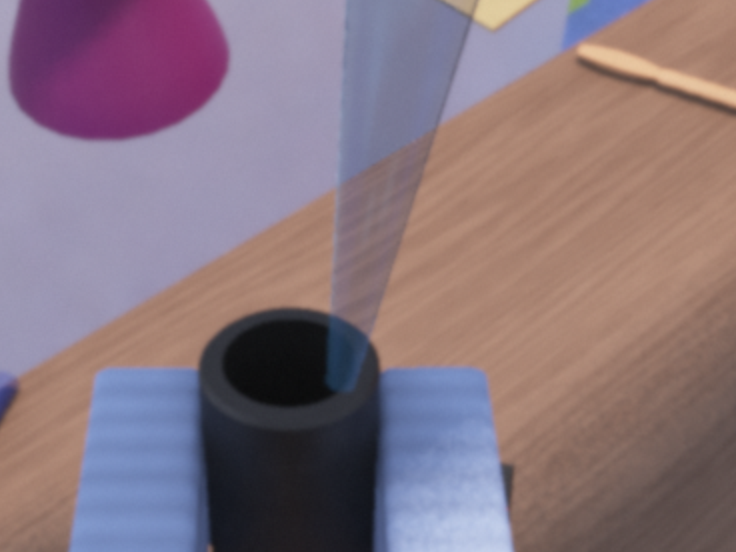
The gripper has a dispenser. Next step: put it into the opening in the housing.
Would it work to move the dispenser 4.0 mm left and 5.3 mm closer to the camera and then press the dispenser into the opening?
No. That move goes the wrong way. Swing the dispenser's tail end 8° left and 7° closer to the camera, pivoting on its tip. Shift the dispenser 4.0 mm left and 5.3 mm farther from the camera. Then slide it straight in.
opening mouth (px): [289, 361]
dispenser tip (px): [340, 384]
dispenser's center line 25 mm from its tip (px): [397, 73]
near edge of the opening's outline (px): [288, 407]
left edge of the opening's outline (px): [221, 361]
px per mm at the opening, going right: 12.5
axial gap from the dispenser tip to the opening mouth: 2.3 mm
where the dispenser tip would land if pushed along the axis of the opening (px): [340, 406]
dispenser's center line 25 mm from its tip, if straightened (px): [344, 89]
